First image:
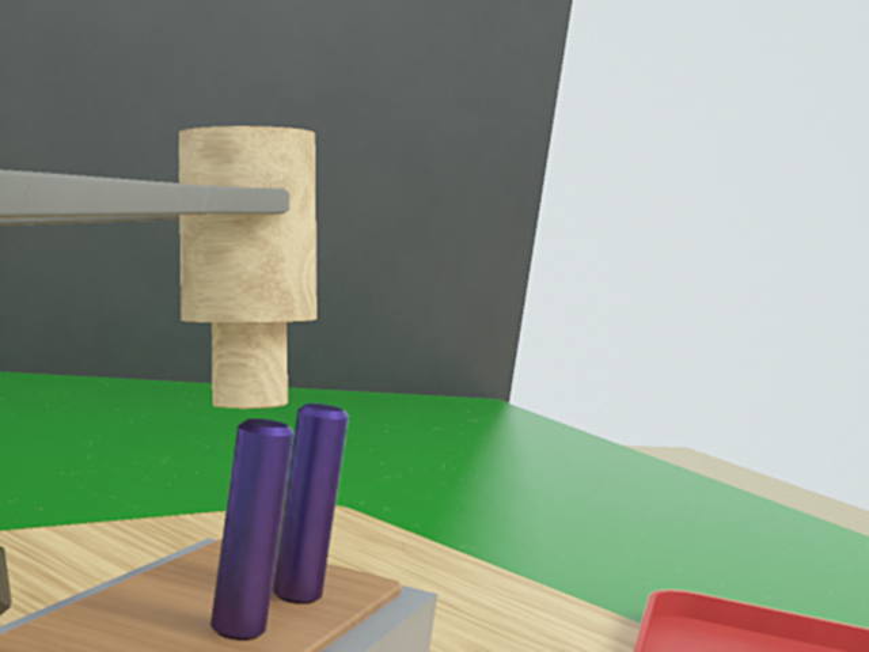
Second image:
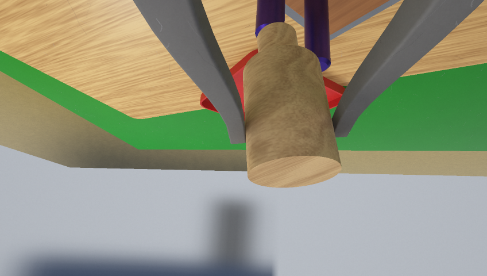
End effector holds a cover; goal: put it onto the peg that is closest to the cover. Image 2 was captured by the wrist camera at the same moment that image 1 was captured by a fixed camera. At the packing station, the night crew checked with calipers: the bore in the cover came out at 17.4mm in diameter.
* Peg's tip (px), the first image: [266, 423]
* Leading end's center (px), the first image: [250, 404]
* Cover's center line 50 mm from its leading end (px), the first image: [248, 226]
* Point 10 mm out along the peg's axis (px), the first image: [271, 388]
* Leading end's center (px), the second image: [276, 37]
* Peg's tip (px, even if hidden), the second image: [269, 36]
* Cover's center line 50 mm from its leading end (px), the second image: [286, 119]
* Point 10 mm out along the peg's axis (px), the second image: [268, 51]
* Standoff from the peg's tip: 4.3 mm
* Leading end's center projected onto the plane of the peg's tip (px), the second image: [276, 31]
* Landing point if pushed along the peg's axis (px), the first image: [248, 419]

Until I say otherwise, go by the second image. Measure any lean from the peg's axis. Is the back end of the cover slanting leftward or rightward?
It slants rightward.

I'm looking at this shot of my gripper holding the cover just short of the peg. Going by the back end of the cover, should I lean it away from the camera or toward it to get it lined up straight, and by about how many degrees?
Away from the camera, 7°

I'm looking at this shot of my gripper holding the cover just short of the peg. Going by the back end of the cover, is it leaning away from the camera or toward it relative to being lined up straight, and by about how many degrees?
Toward the camera, 7°

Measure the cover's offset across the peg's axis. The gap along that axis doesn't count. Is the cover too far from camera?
No

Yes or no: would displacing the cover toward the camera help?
No

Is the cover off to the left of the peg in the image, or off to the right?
It's off to the right.

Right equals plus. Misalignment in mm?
3.8 mm

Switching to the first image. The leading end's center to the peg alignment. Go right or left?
Right

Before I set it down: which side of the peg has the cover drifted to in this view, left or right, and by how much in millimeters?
Left, 5.3 millimeters
